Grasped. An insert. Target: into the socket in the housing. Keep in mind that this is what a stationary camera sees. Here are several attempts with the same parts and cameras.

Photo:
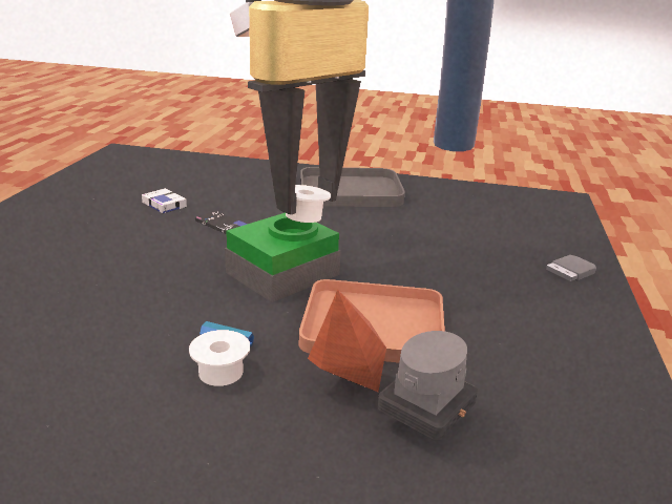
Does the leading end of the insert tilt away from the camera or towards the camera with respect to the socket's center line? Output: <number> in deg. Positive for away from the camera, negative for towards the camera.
-5

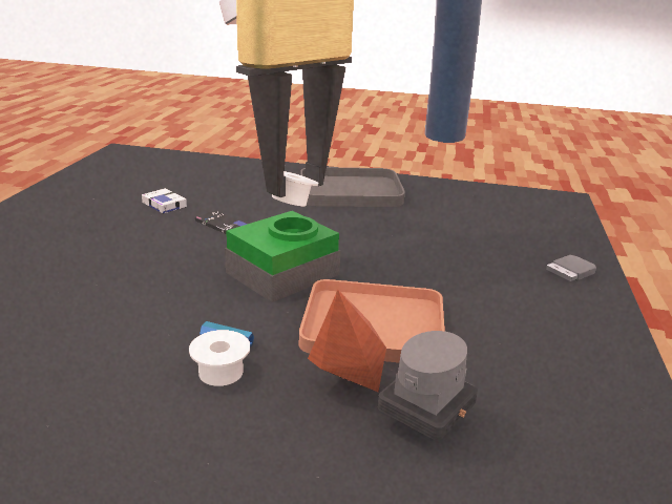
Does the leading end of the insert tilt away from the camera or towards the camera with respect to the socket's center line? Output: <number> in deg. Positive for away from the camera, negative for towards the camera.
-13

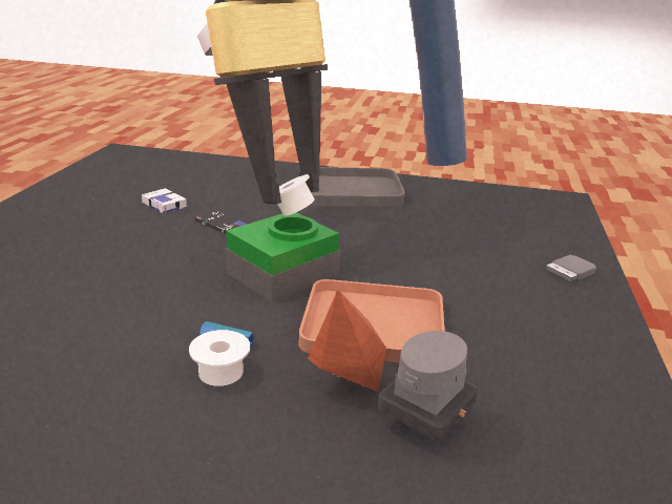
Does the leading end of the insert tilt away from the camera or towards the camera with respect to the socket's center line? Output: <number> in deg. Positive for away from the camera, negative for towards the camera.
-10

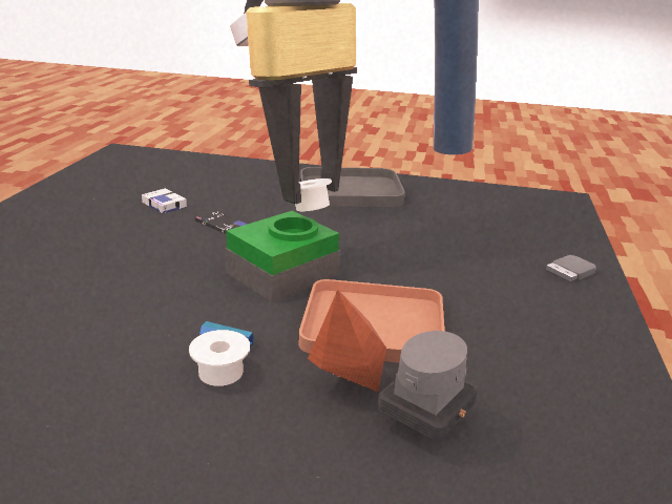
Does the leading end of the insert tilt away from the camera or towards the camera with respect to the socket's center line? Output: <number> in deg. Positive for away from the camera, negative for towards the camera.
-11

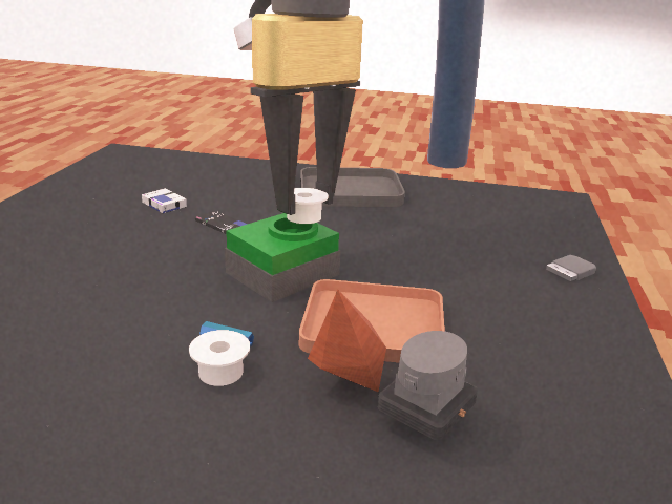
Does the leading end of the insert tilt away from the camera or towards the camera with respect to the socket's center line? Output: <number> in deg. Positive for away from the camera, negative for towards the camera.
-3
